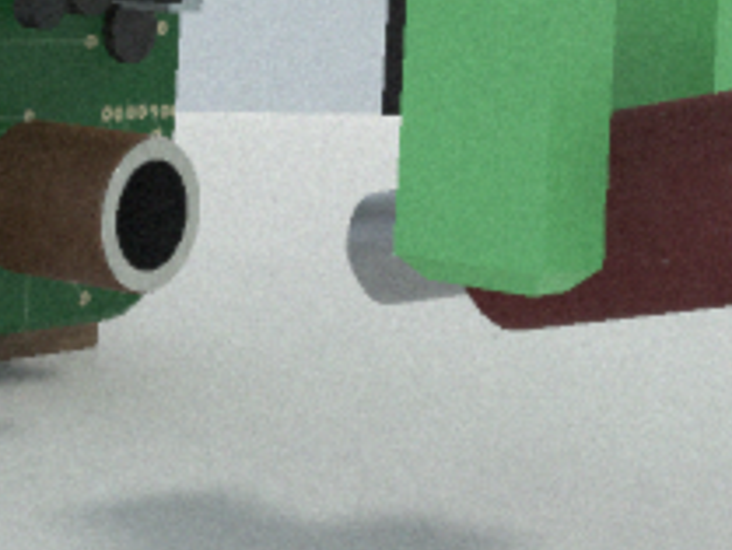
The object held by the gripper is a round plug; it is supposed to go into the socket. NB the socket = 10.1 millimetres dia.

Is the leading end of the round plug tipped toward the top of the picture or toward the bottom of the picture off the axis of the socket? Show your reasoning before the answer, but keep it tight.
Leading end at (369, 250)
30 mm back along its center line: (675, 205)
If it were straight, that would be at (686, 299)
The difference has a component of 90.8 px toward the top of the picture
At about 13.09 px/mm, that's 90.8 / 13.09 = 6.9 mm
Its tail end leans asin(6.9 / 30) = 13° that way, so its leading end points toward the bottom of the picture
Answer: Down
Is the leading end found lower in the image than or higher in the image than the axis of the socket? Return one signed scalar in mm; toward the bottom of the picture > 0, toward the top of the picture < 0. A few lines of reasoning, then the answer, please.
Leading end at (369, 250), socket at (151, 215)
Gap along the axis ≈ 23.5 mm
Pushed straight in, it lands at (156, 217)
Its miss has a component of 1.5 px toward the bottom of the picture
Scale that way ≈ 11.32 px/mm
Offset = 1.5 / 11.32 = 0.1 mm
Answer: 0.1
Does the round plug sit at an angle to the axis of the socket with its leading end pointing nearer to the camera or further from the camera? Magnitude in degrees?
4° further
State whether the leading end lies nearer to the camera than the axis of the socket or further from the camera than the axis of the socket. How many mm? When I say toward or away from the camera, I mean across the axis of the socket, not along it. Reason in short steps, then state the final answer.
Leading end at (369, 250), socket at (151, 215)
Gap along the axis ≈ 23.5 mm
Pushed straight in, it lands at (156, 217)
Its miss has a component of 4.4 px further from the camera
Scale that way ≈ 7.06 px/mm
Offset = 4.4 / 7.06 = 0.6 mm
Answer: 0.6 mm further
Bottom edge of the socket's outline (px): (143, 271)
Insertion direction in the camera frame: [-0.78, -0.02, 0.63]
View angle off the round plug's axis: 53°
